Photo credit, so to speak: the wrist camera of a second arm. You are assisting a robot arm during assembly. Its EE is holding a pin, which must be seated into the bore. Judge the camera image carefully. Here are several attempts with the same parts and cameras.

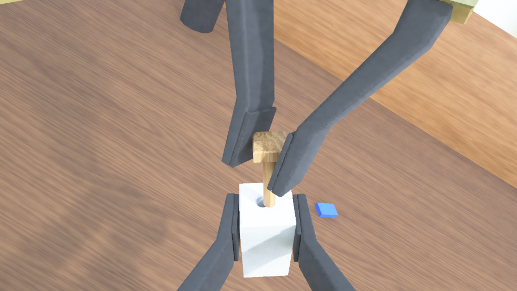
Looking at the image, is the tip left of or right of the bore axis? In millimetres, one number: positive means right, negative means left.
3
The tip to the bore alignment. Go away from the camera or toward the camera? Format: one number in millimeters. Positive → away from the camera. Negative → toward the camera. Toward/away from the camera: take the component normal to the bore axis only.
2
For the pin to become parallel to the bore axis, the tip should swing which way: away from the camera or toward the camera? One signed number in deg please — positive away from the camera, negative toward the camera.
7.1
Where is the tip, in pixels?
(269, 202)
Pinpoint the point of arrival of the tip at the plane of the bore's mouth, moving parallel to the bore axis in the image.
(269, 205)

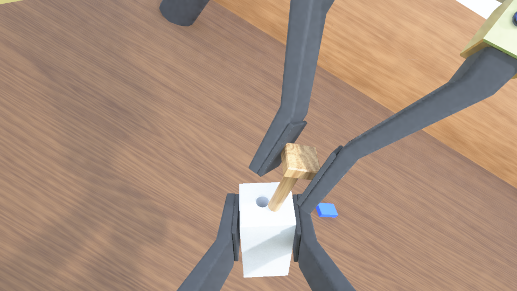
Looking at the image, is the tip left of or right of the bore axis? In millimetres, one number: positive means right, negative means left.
5
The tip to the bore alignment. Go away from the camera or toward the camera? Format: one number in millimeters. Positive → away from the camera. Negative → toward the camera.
3
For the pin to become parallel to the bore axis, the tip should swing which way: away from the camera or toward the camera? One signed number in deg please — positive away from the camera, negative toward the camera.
-0.3
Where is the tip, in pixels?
(273, 206)
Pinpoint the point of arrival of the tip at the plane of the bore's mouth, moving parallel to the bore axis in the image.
(273, 207)

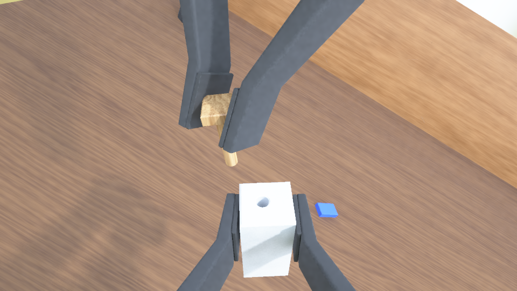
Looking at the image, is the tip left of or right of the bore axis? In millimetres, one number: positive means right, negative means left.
-13
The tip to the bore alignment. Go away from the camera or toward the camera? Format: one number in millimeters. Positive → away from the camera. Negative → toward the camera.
-15
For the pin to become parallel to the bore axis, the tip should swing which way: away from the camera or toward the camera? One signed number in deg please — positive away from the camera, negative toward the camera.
-1.8
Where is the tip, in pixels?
(231, 161)
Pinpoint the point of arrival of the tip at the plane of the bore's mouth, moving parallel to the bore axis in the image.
(233, 176)
